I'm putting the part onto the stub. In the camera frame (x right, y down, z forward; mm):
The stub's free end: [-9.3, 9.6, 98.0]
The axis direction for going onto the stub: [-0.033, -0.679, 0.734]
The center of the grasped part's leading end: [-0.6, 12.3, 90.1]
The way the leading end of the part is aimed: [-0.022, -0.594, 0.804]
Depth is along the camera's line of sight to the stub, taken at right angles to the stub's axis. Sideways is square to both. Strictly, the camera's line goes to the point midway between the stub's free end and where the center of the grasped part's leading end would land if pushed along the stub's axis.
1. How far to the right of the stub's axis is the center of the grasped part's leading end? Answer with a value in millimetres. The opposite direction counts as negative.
+8.4
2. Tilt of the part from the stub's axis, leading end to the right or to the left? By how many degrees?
Right, 1°
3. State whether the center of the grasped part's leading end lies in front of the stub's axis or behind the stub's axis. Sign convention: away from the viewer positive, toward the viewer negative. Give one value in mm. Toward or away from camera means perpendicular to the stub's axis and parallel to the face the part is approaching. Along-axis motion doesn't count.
-3.8
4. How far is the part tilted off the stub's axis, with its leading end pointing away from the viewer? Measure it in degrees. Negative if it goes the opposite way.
+6
